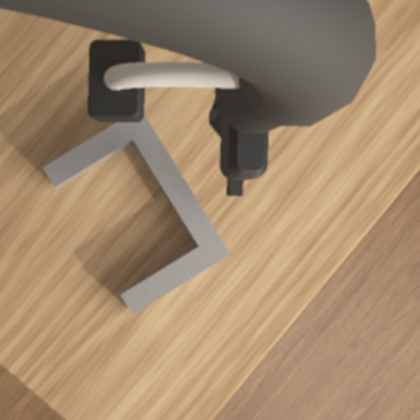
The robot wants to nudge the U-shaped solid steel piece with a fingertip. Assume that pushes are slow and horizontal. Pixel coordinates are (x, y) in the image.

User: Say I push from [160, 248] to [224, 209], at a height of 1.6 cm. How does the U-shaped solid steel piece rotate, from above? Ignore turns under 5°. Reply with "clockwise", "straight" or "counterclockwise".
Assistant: counterclockwise
